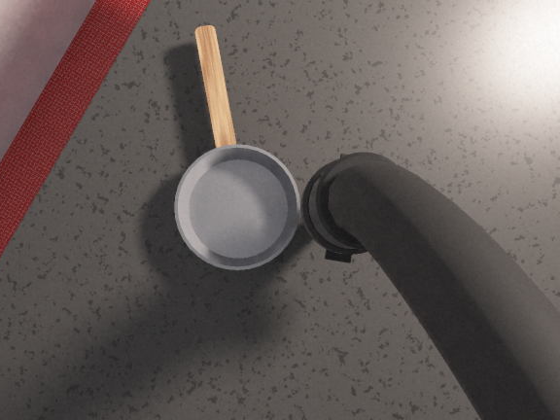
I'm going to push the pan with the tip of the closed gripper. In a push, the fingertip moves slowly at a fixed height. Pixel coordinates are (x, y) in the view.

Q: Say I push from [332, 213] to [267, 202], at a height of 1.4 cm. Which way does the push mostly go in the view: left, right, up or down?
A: left

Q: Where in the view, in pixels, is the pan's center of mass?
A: [236, 197]

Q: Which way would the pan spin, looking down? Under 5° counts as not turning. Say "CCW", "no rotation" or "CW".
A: no rotation
